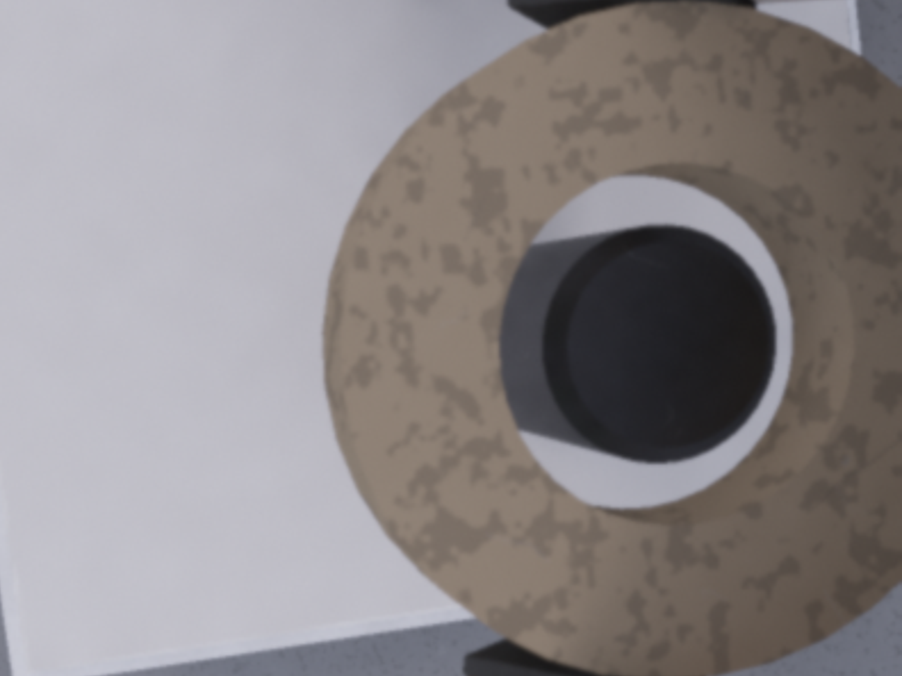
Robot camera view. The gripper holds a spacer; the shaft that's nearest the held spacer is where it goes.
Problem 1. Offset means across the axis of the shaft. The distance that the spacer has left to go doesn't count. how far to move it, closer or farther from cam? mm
farther, 4.3 mm
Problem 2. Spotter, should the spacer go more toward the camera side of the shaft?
No
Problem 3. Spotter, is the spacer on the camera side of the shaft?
Yes
